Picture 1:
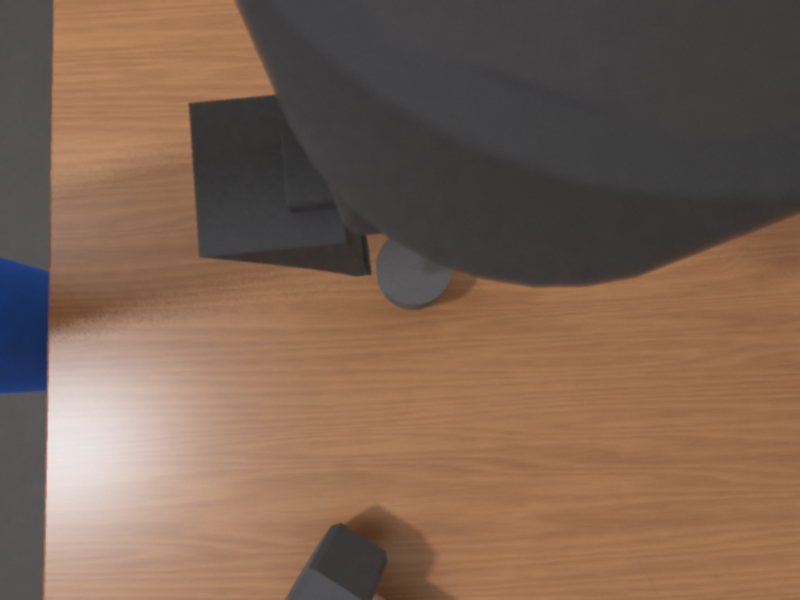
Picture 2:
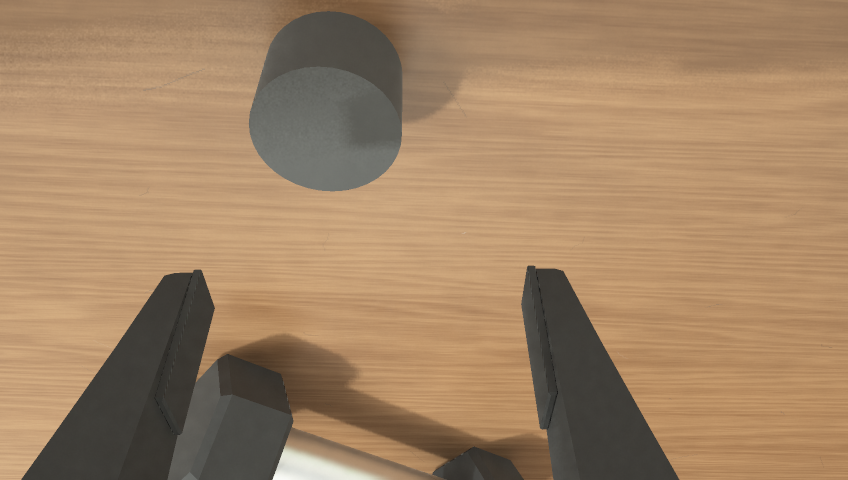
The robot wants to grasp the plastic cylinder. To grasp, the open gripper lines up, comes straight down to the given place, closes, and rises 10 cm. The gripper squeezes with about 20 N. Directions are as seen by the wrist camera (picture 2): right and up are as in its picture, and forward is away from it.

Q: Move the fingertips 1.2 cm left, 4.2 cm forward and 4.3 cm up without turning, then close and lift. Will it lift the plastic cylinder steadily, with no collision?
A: Yes

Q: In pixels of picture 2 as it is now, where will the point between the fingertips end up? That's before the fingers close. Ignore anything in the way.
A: (333, 110)

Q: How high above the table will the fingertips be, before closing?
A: 1.2 cm

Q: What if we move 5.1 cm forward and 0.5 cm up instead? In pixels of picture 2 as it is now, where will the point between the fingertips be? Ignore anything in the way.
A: (383, 256)

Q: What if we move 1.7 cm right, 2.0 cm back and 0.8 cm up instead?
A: (457, 249)

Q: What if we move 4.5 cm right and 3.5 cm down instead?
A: (593, 465)

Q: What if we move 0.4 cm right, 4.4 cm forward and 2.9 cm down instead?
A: (398, 387)

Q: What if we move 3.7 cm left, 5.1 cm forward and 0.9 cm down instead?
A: (246, 307)

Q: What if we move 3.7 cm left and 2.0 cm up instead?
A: (179, 184)

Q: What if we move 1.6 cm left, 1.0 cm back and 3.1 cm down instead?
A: (271, 463)

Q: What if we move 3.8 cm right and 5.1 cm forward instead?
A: (523, 273)
